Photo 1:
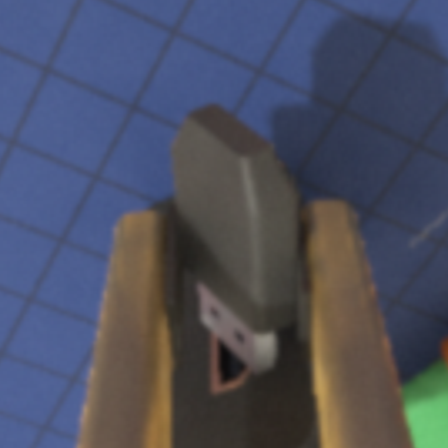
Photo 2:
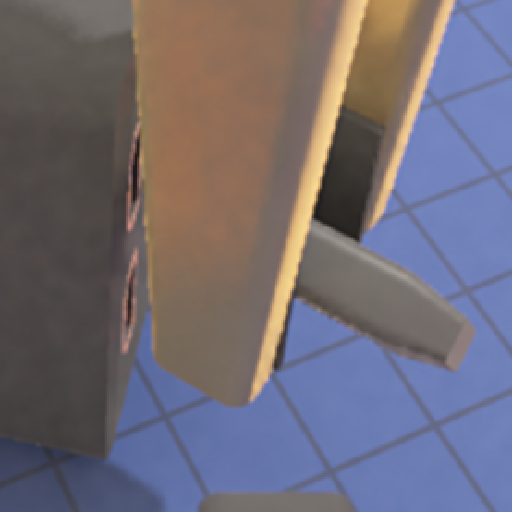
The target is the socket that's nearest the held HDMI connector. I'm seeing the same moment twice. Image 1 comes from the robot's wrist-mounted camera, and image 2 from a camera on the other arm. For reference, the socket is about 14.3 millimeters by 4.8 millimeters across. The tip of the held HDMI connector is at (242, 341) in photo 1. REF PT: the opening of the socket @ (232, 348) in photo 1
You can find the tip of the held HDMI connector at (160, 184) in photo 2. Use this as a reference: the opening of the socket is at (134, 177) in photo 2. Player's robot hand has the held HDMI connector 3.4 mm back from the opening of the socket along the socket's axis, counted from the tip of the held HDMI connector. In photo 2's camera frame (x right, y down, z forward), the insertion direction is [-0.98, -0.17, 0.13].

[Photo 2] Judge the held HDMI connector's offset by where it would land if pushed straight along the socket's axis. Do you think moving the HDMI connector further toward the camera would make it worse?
Yes

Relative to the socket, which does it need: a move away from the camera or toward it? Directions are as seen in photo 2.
away

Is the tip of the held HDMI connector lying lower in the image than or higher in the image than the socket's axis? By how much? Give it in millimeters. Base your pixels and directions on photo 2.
Lower, 0.2 mm

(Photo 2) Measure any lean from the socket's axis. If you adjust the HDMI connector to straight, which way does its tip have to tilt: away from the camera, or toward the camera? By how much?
Toward the camera, 13.7 degrees

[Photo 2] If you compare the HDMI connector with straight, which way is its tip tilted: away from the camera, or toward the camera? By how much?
Away from the camera, 13.7 degrees

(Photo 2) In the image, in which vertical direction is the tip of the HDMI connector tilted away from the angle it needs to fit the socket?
Up

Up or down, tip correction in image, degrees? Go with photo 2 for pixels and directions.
Down 16.4°

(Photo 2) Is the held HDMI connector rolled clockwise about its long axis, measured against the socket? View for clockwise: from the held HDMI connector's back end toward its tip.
No
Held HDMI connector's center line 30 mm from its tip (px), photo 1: (230, 160)
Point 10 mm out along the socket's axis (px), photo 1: (203, 299)
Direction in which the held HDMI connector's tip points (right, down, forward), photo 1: [0.06, 0.76, 0.65]
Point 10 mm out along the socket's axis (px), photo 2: (225, 195)
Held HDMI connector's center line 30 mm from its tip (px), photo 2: (419, 323)
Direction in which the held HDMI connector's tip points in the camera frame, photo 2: [-0.83, -0.40, 0.38]
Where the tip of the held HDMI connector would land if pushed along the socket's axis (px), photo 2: (129, 178)
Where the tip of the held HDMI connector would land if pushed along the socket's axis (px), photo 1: (252, 357)
